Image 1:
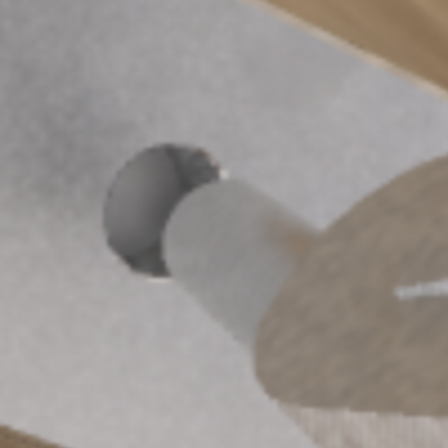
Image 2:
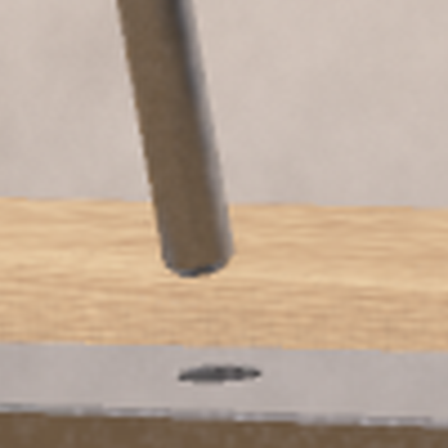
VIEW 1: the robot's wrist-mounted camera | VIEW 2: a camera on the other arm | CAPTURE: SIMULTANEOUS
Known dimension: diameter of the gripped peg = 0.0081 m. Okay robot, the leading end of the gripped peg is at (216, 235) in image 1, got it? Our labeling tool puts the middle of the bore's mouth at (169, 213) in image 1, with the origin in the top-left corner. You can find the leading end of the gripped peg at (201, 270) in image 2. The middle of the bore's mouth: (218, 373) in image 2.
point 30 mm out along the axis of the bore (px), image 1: (379, 291)
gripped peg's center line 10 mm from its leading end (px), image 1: (265, 274)
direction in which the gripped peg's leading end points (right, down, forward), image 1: [-0.11, -0.36, 0.93]
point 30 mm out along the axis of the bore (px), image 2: (206, 97)
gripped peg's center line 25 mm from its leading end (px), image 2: (161, 40)
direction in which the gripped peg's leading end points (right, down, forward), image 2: [0.17, 0.90, 0.40]
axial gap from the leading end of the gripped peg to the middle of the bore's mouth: 11 mm
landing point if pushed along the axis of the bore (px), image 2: (206, 373)
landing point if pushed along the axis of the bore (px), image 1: (151, 211)

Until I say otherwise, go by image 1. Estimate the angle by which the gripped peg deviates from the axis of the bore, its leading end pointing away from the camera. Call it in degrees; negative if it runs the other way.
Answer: +5

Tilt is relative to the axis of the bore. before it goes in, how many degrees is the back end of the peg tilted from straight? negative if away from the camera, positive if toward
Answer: +5°

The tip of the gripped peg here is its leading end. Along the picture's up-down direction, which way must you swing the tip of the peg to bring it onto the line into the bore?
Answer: Downward

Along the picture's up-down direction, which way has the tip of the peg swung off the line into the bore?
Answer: Upward

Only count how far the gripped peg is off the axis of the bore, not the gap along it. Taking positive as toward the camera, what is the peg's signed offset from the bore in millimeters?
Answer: +1 mm
